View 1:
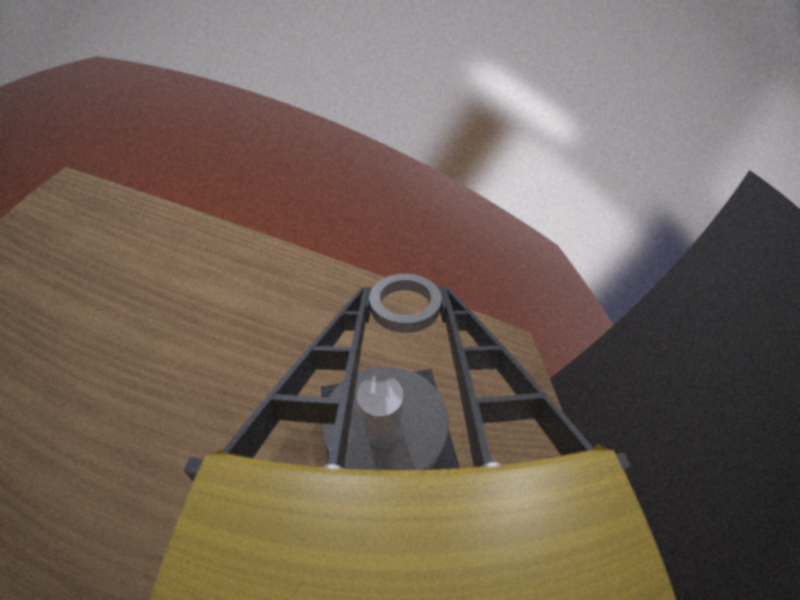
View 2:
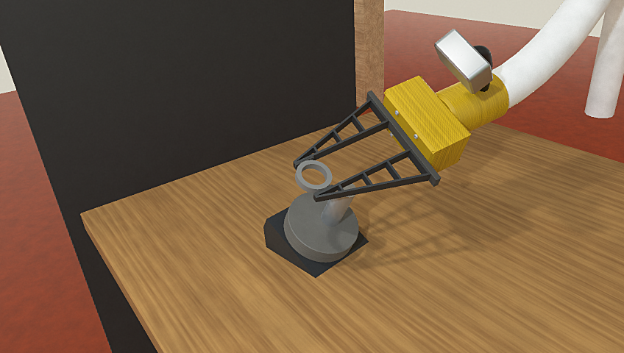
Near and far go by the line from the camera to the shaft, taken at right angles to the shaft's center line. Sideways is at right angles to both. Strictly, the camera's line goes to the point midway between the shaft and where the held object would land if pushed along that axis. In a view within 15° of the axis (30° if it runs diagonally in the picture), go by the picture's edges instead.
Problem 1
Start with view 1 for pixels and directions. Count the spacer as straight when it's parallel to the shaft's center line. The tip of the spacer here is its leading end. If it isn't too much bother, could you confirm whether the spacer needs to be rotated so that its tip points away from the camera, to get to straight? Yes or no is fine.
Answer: Yes
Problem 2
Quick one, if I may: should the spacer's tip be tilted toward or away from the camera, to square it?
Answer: Away
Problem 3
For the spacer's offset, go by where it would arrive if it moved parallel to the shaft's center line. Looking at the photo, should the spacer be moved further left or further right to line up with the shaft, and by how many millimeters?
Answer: Further left, 14 mm
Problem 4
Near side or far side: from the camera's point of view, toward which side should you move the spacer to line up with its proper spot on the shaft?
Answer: Near side
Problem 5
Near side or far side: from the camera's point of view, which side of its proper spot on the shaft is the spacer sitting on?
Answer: Far side
